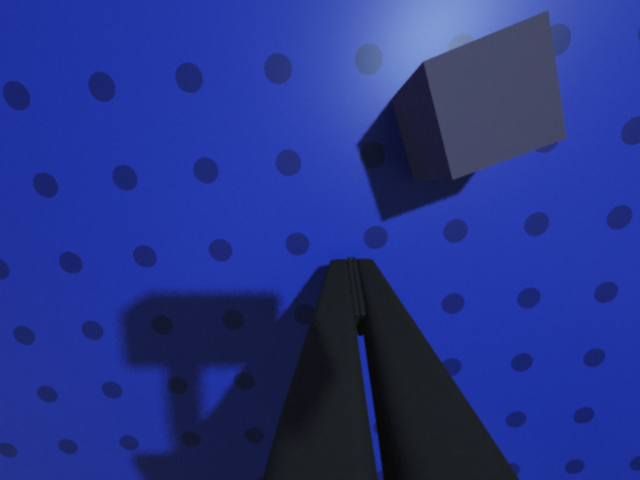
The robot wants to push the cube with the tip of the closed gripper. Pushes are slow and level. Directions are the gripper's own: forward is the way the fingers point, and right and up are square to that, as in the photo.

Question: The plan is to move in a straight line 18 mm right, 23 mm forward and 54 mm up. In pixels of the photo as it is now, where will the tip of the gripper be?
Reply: [407, 96]

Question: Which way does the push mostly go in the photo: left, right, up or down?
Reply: up

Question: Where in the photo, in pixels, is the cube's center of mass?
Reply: [464, 115]

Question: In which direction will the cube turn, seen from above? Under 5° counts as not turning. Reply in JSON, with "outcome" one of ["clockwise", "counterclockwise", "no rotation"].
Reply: {"outcome": "clockwise"}
